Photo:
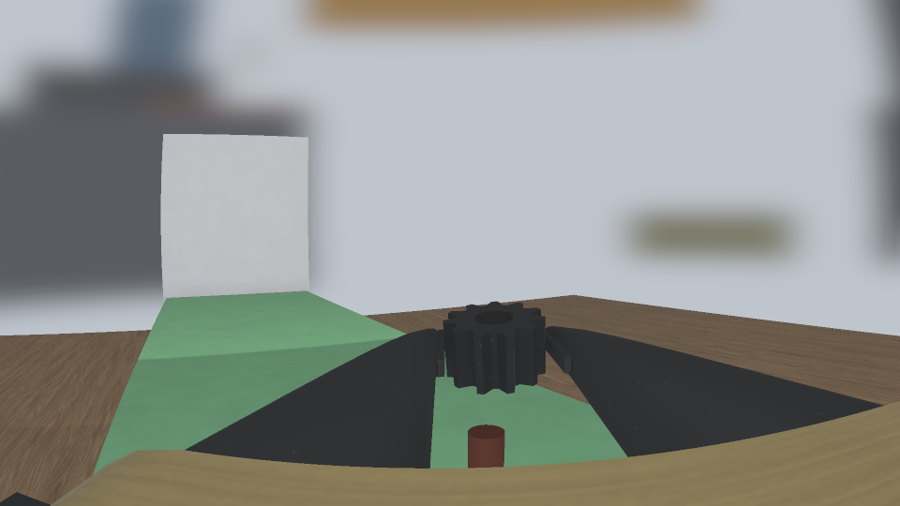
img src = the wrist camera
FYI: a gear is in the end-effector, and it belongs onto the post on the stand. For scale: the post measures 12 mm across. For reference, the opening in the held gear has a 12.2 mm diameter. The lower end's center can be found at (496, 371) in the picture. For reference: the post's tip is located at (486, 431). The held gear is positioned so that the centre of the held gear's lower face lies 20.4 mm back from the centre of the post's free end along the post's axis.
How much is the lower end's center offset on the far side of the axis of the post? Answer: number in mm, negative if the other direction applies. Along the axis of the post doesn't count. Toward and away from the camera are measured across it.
0.9
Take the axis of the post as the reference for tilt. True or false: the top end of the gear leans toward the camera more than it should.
True
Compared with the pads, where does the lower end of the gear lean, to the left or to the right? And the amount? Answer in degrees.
3° right
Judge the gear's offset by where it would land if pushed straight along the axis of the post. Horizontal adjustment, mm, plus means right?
-2.8 mm
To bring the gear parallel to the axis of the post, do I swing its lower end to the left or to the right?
left
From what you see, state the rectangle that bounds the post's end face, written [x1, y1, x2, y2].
[467, 424, 504, 439]
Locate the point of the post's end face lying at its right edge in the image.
(505, 431)
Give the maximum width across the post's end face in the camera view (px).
37
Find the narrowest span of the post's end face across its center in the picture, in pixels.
14
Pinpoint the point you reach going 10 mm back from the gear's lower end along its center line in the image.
(495, 341)
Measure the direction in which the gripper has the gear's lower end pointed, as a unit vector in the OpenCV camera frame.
[0.07, 0.97, 0.22]
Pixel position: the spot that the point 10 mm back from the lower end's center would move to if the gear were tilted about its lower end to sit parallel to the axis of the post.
(496, 340)
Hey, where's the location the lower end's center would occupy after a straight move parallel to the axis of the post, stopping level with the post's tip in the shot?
(495, 430)
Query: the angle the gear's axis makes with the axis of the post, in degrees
11
